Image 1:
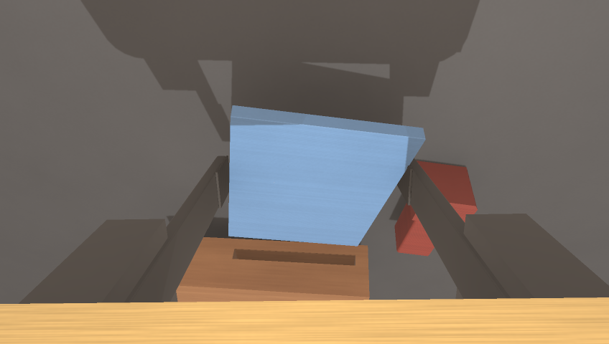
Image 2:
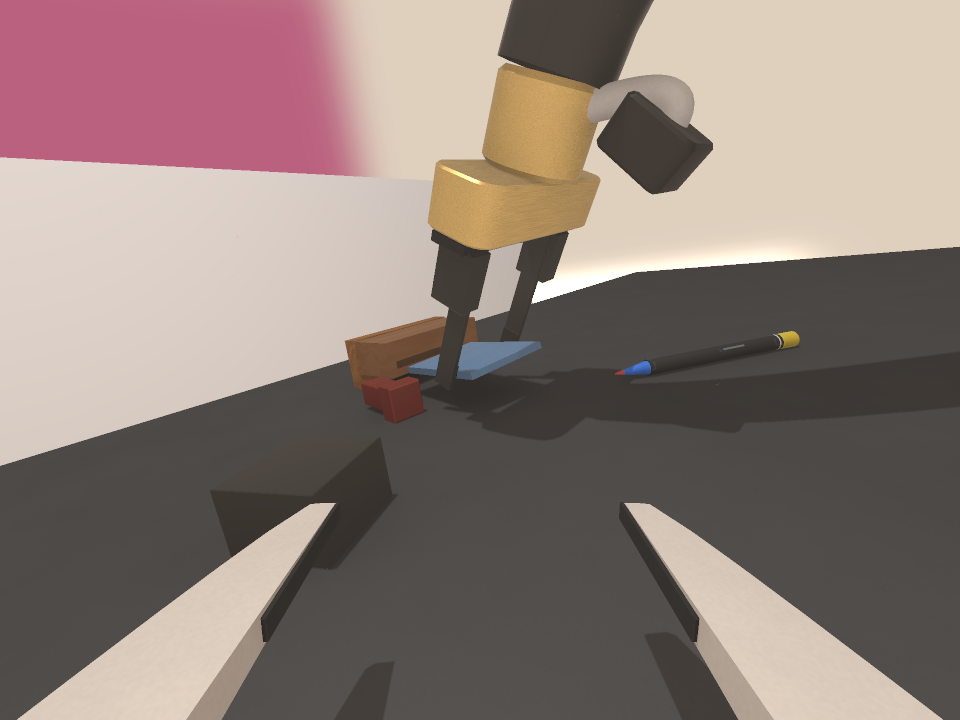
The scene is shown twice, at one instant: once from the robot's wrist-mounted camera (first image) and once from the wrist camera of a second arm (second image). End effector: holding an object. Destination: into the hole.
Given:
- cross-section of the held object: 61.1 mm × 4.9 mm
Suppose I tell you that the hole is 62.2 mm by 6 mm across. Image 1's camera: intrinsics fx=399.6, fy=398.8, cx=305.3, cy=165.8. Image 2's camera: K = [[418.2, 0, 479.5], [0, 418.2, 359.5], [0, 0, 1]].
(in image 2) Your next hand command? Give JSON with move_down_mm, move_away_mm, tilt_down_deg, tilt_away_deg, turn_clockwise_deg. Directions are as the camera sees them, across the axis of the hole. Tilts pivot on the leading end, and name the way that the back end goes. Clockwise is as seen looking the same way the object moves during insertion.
{"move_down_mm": -0.7, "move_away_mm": 1.0, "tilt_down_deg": 1, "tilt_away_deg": 12, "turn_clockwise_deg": 4}
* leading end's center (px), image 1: (294, 236)
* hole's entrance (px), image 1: (293, 256)
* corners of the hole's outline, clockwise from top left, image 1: (234, 248), (355, 254), (355, 265), (232, 258)
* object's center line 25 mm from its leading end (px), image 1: (302, 210)
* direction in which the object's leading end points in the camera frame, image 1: [-0.16, 0.58, 0.80]
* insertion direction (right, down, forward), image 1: [0.03, 0.66, 0.75]
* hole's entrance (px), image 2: (426, 354)
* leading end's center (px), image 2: (441, 356)
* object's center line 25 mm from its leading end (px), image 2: (459, 357)
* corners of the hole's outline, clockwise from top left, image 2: (396, 361), (451, 342), (452, 349), (397, 369)
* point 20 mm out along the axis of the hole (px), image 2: (443, 356)
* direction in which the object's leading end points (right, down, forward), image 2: [-0.60, -0.03, 0.80]
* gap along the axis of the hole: 18.8 mm
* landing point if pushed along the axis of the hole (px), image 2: (425, 355)
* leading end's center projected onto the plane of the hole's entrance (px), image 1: (296, 256)
